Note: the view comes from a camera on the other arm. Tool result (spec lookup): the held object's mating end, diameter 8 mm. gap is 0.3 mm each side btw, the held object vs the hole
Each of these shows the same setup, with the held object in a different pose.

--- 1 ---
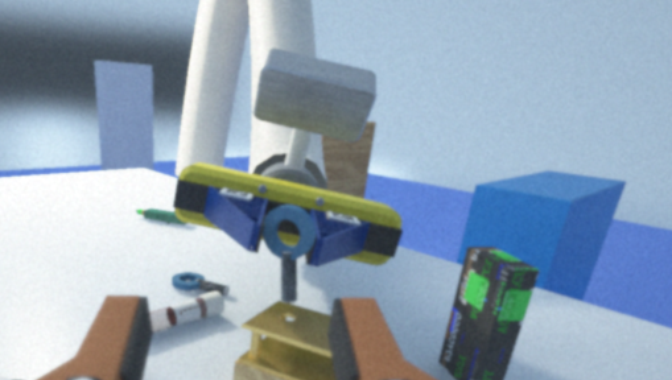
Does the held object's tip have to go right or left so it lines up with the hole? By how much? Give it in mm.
0.1 mm right

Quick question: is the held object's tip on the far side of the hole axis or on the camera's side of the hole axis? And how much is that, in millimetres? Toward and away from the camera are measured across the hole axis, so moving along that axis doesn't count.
1.3 mm to the far side

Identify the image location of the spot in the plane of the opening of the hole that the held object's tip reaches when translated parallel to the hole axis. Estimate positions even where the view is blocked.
(287,315)

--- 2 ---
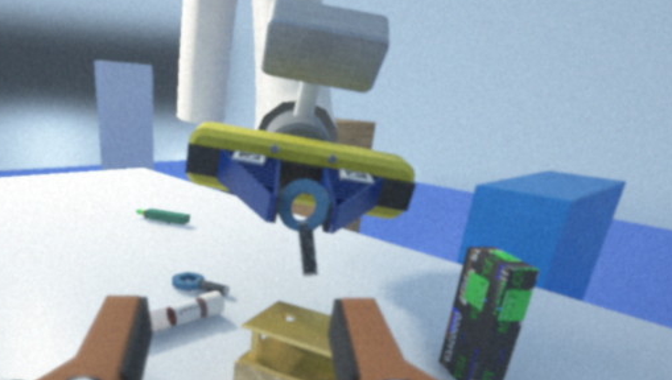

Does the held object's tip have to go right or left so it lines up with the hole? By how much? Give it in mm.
8.1 mm left

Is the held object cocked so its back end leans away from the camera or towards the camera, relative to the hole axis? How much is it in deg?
22.7 degrees away

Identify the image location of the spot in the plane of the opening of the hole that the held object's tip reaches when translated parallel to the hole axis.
(304,319)

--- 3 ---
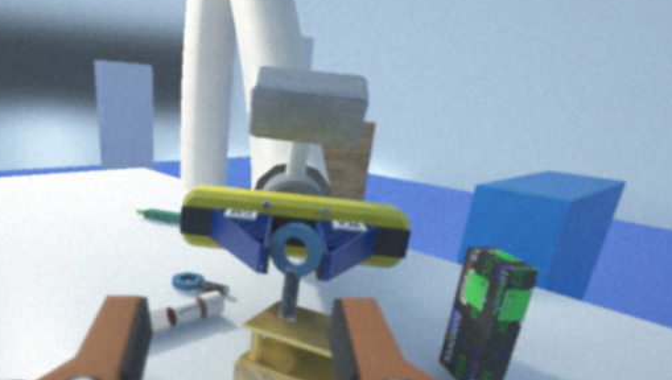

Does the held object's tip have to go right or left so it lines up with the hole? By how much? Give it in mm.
0.0 mm

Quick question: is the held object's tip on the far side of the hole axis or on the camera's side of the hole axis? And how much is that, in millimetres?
0.1 mm to the camera's side

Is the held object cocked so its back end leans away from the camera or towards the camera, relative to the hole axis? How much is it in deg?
0.0 degrees

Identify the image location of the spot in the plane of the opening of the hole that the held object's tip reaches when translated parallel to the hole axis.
(287,316)

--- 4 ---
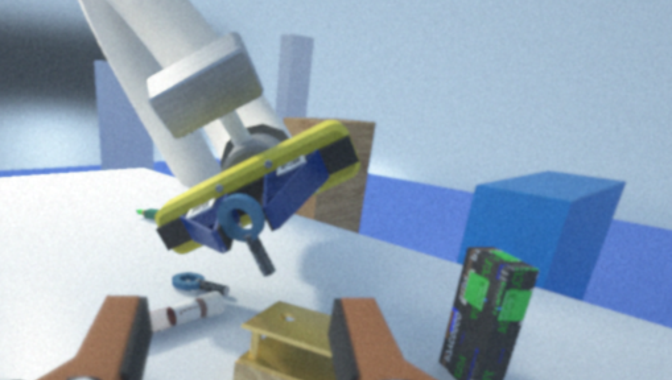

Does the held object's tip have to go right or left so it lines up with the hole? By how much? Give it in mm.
11.1 mm right

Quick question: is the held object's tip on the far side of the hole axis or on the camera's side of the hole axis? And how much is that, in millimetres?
23.7 mm to the far side

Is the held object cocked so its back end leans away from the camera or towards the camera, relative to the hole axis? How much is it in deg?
7.6 degrees towards

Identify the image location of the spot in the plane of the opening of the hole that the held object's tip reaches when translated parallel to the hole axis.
(267,296)

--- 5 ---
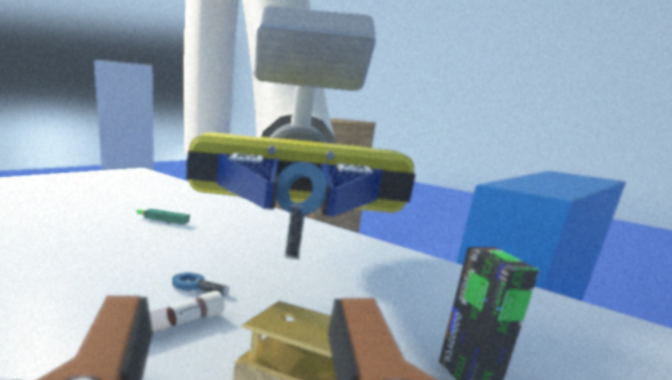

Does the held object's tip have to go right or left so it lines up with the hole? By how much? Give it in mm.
1.4 mm right

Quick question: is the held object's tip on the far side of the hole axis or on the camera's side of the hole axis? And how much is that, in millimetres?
2.7 mm to the far side

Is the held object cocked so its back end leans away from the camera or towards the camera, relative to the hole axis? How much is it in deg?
19.8 degrees away

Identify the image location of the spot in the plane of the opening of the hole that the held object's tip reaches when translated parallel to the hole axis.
(284,314)

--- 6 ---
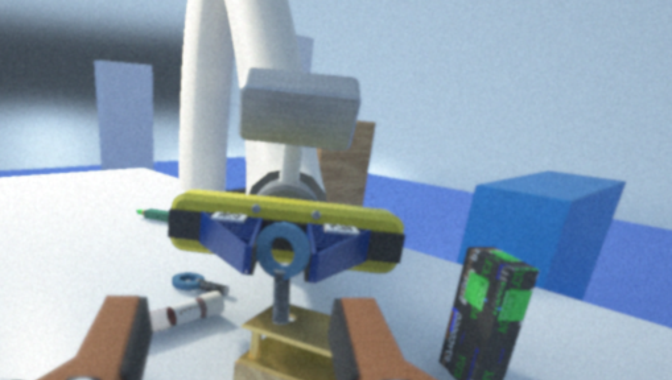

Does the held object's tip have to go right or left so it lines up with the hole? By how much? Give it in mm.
2.5 mm right

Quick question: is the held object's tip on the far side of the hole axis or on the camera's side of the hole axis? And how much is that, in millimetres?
11.0 mm to the camera's side

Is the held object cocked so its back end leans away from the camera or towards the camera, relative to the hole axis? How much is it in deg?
3.4 degrees away

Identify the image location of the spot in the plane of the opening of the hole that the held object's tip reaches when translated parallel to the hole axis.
(280,325)
